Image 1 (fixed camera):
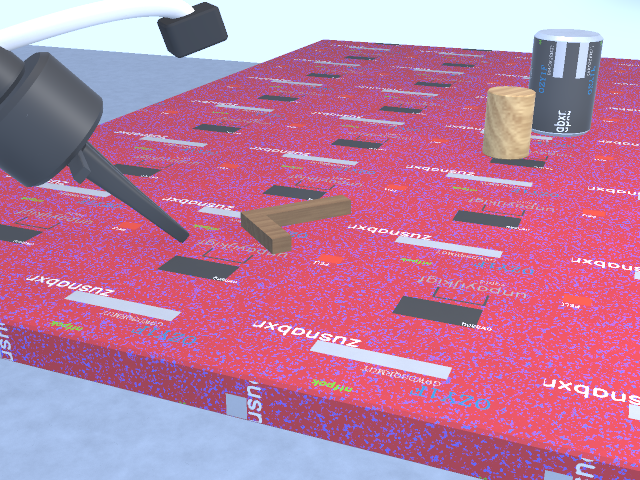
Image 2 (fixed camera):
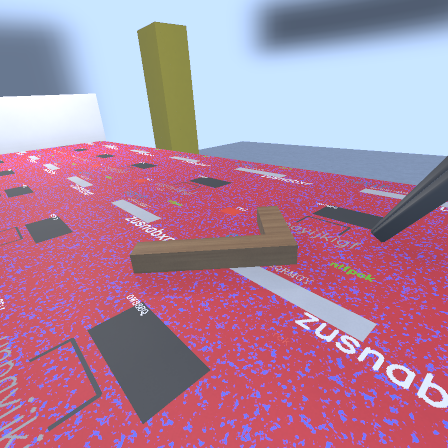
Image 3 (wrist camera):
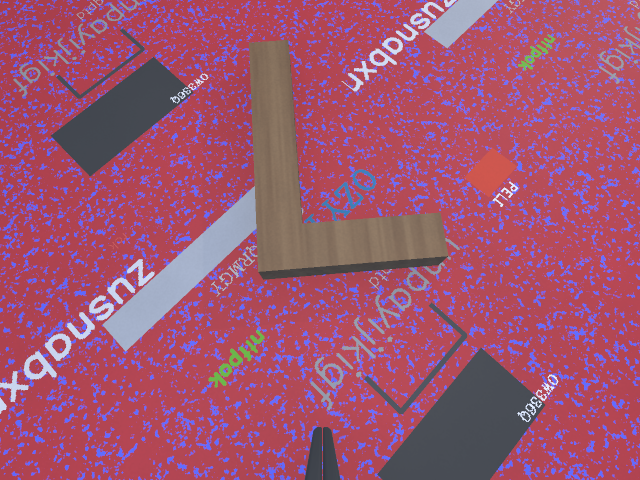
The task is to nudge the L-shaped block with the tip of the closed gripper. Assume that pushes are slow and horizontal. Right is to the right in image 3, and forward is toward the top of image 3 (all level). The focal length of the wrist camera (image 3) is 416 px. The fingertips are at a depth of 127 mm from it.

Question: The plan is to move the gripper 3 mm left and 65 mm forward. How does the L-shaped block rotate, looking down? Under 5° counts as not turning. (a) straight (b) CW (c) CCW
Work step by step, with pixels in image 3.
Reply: The push goes from [322, 435] to [314, 233].
In image 3, it goes mostly up.
The center of mass is at [307, 182].
The push's line passes through the center of mass.
Pushing up, through the center of mass, slides it with almost no turn.
Answer: a
